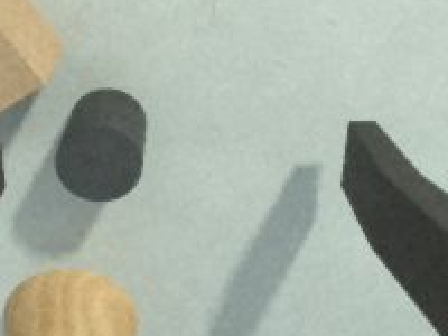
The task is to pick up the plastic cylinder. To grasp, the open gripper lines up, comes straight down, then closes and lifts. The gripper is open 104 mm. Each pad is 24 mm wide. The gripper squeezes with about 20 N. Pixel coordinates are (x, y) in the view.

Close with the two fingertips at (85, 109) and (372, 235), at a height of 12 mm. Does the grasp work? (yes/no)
no
